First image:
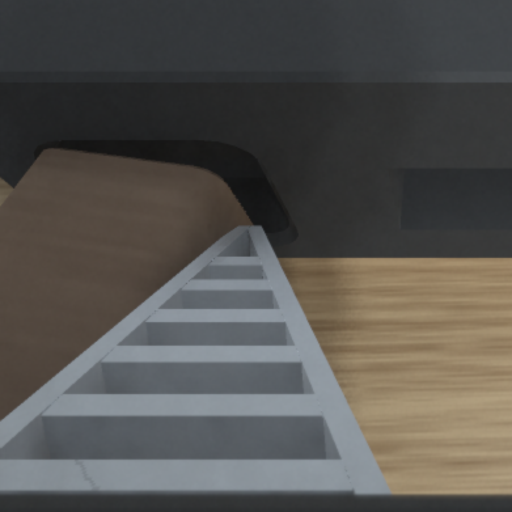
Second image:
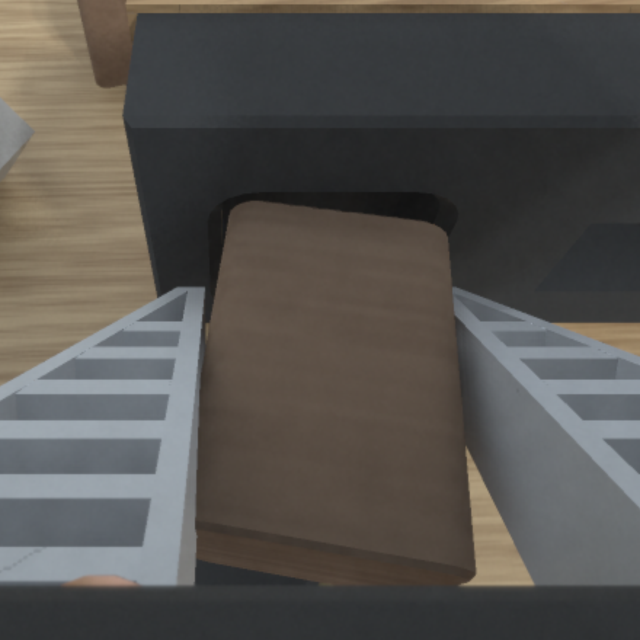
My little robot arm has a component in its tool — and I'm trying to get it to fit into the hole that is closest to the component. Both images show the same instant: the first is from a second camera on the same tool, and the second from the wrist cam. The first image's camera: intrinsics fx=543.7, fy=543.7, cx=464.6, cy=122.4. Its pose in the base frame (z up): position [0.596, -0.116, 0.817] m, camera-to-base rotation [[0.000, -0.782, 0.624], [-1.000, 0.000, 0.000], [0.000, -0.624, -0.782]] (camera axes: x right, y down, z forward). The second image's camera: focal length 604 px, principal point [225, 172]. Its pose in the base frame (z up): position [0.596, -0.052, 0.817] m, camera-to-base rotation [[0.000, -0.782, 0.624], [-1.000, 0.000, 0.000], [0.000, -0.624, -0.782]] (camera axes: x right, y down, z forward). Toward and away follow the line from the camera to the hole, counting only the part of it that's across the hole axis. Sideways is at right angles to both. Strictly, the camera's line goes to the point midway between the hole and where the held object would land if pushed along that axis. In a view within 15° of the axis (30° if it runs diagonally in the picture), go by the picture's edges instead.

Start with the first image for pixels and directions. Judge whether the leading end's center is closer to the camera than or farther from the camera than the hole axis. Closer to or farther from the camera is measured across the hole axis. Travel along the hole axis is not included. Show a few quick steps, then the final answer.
The first image: leading end at [167, 204], hole at [180, 201]
The second image: leading end at [326, 263], hole at [322, 260]
Let g be the gap along the axis, d the offset away from the first image's camera, and s the offset to the right in the first image
s ≈ -1.7 mm
In the first image it looks 0.9 mm out along the axis: 0.89 g + 0.45 d = 0.9
In the second image it looks 0.5 mm across the axis (right is positive): -0.67 d + 0.74 s = 0.5
Solving: g = 2.3 mm, d = -2.6 mm
So: closer
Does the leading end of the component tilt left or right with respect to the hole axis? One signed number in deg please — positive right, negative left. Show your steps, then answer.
Leading end at [167, 204]
20 mm back along its center line: [99, 327]
If it were straight, that would be at [119, 328]
The difference has a component of 19.9 px left
At about 8.0 px/mm, that's 19.9 / 8.0 = 2.5 mm
Its rear end leans asin(2.5 / 20) = 7° that way, so its leading end points right
So: 7
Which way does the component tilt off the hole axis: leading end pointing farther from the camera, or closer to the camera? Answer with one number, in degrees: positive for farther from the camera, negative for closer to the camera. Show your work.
If it were straight, the component would be seen about 64° from end-on
It's seen about 69° from end-on
Its rear end leans 69 - 64 = 5° farther from the camera, so its leading end points closer to the camera
So: -5
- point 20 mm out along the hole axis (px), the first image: [136, 319]
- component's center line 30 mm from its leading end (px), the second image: [313, 485]
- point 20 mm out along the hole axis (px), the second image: [337, 390]
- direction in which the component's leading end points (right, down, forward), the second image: [0.15, -0.78, 0.61]
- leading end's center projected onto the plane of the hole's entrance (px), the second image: [324, 249]
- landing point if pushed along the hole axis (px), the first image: [172, 192]
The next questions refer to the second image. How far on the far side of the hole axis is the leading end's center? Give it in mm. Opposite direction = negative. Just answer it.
-3.0
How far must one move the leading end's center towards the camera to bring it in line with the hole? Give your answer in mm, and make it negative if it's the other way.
-3.0
